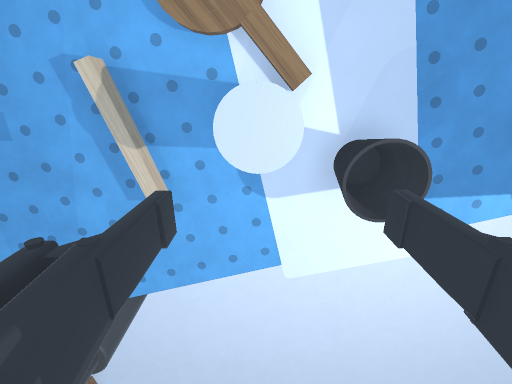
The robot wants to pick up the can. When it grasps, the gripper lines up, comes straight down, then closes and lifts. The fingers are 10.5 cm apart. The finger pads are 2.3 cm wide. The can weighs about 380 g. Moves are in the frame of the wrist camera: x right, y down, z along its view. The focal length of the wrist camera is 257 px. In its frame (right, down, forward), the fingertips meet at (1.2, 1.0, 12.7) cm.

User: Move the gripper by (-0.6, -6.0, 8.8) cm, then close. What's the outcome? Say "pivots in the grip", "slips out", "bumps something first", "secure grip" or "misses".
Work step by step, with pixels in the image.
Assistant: Open fingertips: (200, 132) and (325, 131)
Their height above the table: 10.4 cm
Way in: clear.
The fingers overlap it by 0.6 cm from their tips.
Width at the pads: 7.3 cm
Once gripped, the pads press on it head-on.
Weight: about 380 g
Center of mass: (258, 123), 0.2 cm horizontally from the middle of where it's gripped
The pads can hold that.
Answer: secure grip

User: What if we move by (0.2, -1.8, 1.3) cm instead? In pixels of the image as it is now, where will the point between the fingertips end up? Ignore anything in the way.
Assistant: (282, 177)

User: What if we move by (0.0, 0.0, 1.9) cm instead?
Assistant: (276, 209)

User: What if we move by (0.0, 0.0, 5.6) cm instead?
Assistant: (272, 205)

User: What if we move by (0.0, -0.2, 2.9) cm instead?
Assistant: (275, 204)
